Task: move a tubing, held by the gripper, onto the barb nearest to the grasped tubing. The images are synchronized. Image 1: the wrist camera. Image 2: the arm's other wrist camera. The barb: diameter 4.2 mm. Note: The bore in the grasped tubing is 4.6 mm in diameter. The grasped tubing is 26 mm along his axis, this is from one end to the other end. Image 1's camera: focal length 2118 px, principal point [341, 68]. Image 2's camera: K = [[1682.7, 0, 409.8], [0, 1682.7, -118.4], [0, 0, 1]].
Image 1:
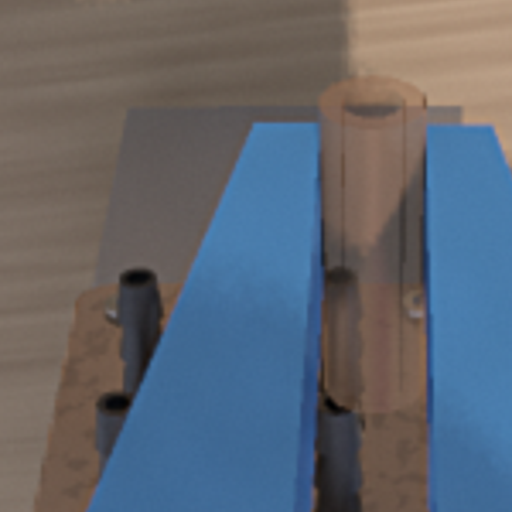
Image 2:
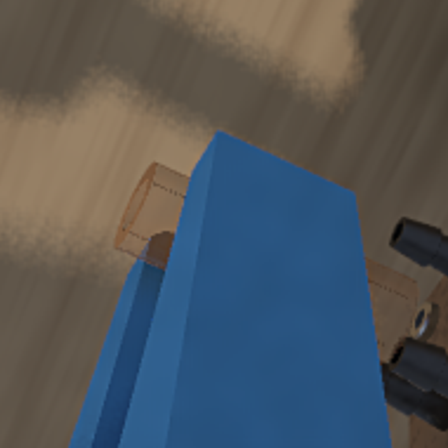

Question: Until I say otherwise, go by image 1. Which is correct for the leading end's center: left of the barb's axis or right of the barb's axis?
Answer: Right

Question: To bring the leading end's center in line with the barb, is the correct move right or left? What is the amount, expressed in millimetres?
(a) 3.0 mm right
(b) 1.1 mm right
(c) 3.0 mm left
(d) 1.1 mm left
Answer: c

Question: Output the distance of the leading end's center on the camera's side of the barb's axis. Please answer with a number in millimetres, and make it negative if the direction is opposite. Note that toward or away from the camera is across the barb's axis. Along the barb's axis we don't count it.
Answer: -0.1
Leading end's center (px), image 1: [374, 385]
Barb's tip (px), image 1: [336, 402]
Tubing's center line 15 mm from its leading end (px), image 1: [373, 225]
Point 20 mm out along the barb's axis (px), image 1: [333, 188]
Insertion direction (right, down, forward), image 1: [0.01, 0.88, 0.48]
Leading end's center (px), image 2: [398, 322]
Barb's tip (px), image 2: [397, 353]
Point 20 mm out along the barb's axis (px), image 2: [196, 264]
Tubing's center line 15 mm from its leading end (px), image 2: [247, 254]
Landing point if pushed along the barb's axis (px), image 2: [413, 329]
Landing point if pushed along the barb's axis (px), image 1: [374, 401]
